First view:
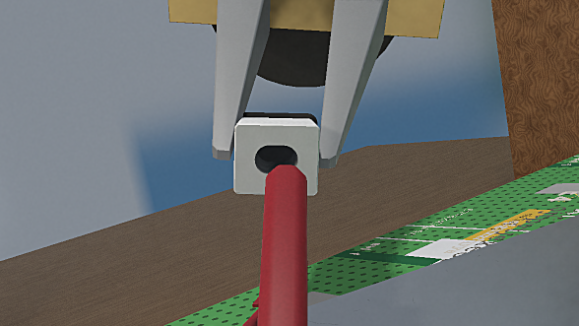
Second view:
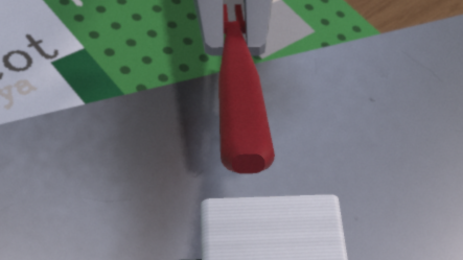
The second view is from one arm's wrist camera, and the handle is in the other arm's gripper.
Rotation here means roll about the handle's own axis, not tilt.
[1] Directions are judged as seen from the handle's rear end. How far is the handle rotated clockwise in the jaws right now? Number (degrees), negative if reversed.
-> 1
